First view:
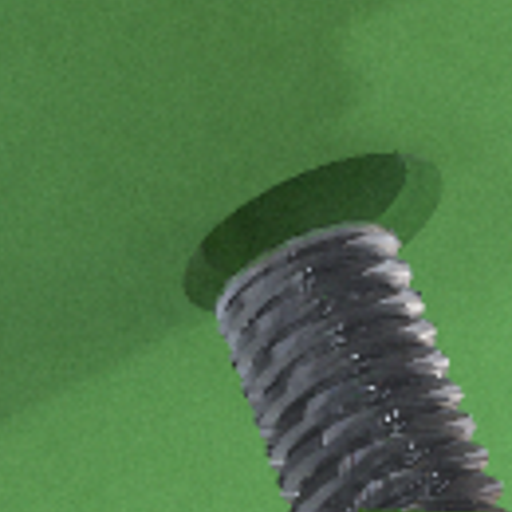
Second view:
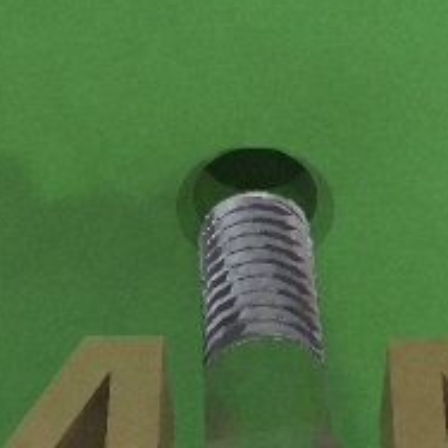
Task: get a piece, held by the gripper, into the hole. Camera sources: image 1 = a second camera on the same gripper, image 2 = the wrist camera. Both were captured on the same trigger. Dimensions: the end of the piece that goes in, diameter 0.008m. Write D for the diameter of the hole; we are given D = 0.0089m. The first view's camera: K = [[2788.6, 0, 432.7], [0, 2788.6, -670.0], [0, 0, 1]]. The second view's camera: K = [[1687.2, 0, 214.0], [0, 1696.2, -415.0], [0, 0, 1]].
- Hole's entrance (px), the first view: [314, 235]
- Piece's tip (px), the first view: [303, 269]
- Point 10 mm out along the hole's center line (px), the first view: [409, 466]
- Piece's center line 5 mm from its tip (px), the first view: [349, 386]
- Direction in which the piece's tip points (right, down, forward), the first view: [-0.38, -0.70, 0.60]
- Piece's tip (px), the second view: [254, 232]
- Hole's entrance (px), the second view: [255, 209]
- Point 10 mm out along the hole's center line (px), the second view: [256, 318]
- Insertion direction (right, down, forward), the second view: [0.02, -0.36, 0.93]
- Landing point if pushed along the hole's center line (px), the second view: [254, 219]
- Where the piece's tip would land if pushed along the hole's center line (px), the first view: [292, 242]
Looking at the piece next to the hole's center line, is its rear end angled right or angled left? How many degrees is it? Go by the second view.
Right, 2°
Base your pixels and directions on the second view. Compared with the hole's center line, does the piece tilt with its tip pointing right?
No
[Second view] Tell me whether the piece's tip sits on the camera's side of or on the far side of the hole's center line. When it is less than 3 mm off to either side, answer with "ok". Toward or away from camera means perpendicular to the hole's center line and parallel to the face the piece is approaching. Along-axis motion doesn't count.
ok
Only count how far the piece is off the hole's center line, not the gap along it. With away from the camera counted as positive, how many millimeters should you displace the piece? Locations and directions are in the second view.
-0.9 mm
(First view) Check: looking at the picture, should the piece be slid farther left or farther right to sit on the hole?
Farther right
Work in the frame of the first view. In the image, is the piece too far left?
Yes
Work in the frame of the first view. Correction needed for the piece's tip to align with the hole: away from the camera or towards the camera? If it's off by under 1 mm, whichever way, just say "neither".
neither
